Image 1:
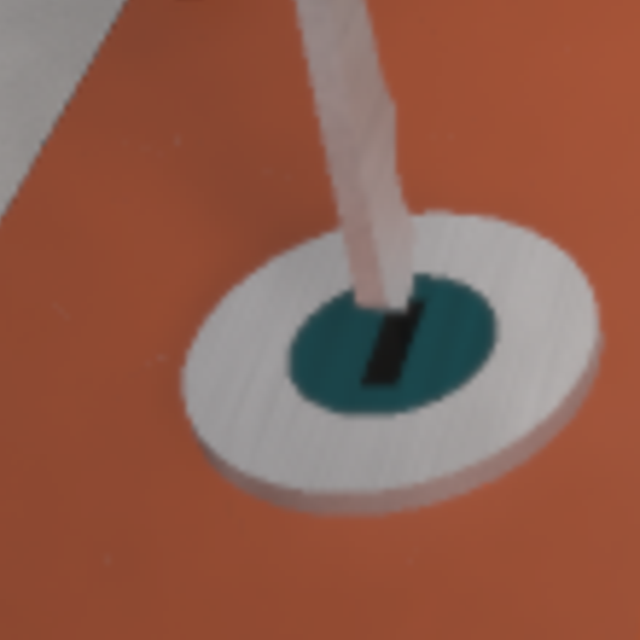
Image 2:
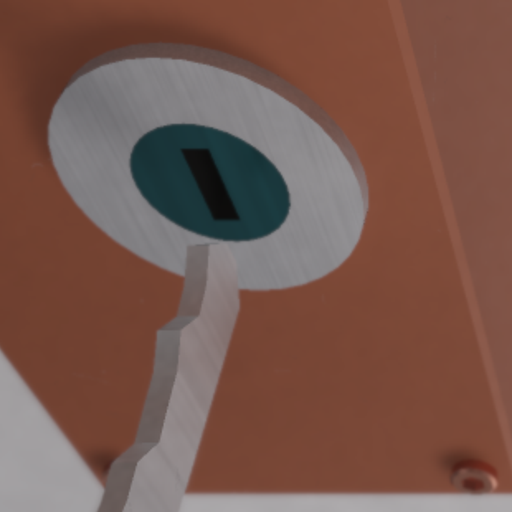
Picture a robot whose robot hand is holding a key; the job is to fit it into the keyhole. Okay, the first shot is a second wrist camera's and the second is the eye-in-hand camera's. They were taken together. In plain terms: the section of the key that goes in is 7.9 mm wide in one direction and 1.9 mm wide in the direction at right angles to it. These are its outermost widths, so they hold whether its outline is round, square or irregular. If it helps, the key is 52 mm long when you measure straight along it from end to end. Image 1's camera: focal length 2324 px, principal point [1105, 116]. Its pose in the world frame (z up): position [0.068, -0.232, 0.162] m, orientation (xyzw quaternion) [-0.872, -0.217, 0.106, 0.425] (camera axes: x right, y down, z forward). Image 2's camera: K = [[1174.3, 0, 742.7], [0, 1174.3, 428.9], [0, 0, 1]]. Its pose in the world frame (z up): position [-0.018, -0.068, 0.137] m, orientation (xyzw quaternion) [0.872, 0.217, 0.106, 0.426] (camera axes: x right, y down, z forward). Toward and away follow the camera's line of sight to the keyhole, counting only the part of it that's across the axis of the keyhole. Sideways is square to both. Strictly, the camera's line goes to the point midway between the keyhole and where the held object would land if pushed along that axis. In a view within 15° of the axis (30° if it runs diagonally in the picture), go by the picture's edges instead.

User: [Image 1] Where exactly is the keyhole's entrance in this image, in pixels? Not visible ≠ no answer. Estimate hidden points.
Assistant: [393, 343]
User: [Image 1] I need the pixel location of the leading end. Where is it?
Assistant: [393, 297]
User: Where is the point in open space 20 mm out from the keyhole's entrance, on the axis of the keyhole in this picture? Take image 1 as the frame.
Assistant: [332, 109]
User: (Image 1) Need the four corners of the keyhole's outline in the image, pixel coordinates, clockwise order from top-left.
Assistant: [389, 300], [426, 300], [397, 388], [358, 388]
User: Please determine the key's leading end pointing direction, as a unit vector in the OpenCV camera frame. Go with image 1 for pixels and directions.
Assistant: [-0.05, 0.79, 0.61]
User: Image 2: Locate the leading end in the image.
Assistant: [221, 253]
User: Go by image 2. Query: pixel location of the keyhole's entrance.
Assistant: [211, 185]
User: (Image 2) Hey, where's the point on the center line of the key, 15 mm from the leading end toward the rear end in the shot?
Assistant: [180, 380]
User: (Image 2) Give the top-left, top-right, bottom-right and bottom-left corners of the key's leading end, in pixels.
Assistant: [206, 243], [227, 243], [236, 262], [215, 263]
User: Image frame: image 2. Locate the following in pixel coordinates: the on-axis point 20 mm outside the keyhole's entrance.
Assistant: [143, 348]
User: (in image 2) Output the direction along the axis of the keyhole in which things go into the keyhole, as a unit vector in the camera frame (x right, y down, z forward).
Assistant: [0.00, -0.79, 0.61]
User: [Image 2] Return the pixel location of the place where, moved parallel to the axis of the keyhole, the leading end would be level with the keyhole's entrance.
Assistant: [240, 205]
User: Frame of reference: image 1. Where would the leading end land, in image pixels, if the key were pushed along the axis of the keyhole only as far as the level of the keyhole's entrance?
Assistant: [411, 368]
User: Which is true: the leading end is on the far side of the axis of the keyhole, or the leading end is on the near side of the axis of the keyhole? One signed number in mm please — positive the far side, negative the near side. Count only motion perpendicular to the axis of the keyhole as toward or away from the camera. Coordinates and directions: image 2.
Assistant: 1.0
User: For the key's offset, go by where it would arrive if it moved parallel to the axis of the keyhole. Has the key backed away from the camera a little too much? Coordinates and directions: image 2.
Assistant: Yes
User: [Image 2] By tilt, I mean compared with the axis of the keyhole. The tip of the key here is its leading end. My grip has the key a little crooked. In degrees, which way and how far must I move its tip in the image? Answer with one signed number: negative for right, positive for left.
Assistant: -2°
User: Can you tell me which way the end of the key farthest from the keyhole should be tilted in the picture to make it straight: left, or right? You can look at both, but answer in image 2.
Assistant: Left
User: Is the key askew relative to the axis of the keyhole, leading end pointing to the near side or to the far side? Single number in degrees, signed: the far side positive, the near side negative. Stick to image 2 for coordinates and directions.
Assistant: 2
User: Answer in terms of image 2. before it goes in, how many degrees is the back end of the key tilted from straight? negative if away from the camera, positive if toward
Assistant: +2°
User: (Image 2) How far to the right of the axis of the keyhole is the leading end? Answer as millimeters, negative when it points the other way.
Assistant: 2.8
